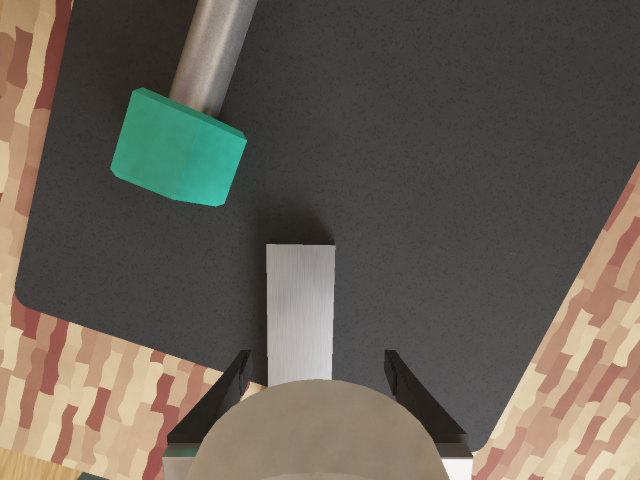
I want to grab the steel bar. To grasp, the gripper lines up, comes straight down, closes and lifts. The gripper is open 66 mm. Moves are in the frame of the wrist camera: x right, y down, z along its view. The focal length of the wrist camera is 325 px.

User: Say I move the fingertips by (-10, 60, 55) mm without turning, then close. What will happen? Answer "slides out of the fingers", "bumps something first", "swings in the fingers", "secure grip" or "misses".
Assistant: swings in the fingers

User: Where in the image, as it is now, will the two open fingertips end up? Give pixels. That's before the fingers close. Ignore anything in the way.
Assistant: (254, 417) and (352, 417)
